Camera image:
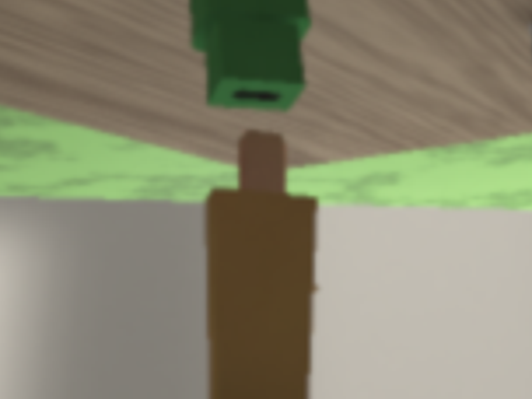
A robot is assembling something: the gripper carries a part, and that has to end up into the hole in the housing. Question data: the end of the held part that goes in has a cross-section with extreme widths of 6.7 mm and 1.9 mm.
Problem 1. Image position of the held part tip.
[262, 133]

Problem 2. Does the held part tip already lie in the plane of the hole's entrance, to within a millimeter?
no

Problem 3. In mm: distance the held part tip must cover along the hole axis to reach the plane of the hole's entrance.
8 mm

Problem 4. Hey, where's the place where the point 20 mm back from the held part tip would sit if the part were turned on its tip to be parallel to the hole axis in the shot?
[275, 278]

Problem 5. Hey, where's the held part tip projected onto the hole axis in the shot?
[261, 142]

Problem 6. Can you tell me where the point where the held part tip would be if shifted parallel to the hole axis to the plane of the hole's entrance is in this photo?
[258, 86]

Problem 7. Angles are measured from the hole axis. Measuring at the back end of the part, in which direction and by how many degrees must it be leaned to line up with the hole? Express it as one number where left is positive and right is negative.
-5.3°

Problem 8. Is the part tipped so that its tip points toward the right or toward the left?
Its tip points toward the right.

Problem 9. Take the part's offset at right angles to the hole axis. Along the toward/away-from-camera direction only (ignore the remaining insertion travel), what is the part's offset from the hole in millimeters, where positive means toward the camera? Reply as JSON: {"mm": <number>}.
{"mm": 3}

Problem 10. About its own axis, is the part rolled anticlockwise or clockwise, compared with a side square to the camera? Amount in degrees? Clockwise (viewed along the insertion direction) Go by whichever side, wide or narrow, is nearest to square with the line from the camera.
Can't tell exactly from this view: probably between 31.0° clockwise and 3.0° anticlockwise. A closer look or another angle would help.

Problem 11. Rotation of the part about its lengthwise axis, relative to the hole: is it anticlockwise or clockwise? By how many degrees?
Unclear from this view: somewhere between 20.0° clockwise and 14.0° anticlockwise. A closer look or another angle would help.
